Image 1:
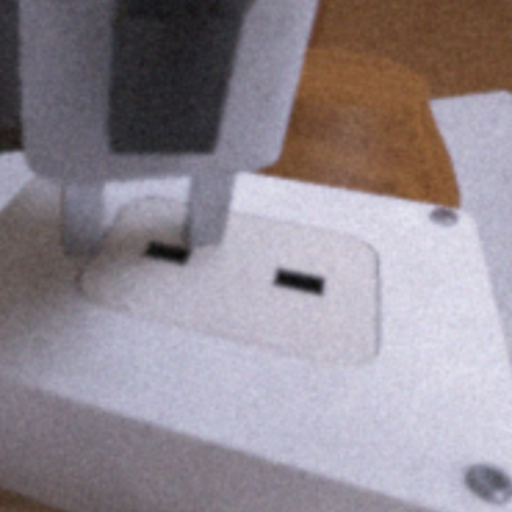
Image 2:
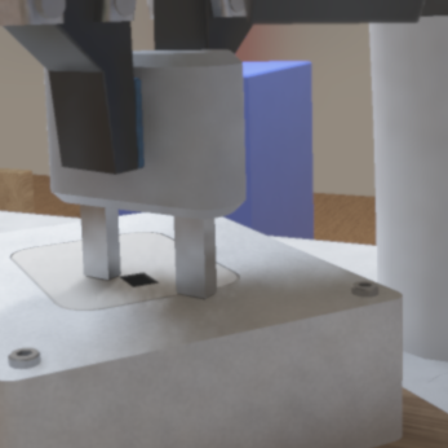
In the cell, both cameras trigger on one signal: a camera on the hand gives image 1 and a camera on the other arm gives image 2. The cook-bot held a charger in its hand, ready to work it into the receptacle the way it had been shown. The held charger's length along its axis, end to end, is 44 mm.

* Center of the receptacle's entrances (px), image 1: (231, 266)
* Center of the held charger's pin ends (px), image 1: (142, 246)
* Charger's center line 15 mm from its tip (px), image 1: (150, 168)
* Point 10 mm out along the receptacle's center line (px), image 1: (242, 215)
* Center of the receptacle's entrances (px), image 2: (118, 265)
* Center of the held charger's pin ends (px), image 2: (147, 285)
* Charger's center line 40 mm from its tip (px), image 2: (139, 74)
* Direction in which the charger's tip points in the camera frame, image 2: [0.04, 0.99, 0.13]
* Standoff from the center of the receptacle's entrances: 0.2 mm
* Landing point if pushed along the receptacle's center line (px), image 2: (147, 286)
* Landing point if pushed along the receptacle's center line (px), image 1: (141, 246)
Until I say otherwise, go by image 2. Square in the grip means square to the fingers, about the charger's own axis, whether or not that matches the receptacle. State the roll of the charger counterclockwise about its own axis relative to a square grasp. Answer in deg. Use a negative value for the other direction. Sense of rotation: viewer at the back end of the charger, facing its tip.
8
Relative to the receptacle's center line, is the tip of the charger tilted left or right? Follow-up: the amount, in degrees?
0°
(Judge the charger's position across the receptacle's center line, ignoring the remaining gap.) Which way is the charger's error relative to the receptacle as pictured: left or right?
Right
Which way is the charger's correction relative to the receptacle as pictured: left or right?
Left
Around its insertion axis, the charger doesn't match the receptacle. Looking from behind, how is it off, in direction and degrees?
Counter-clockwise by 31°
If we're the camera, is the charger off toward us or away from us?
toward us
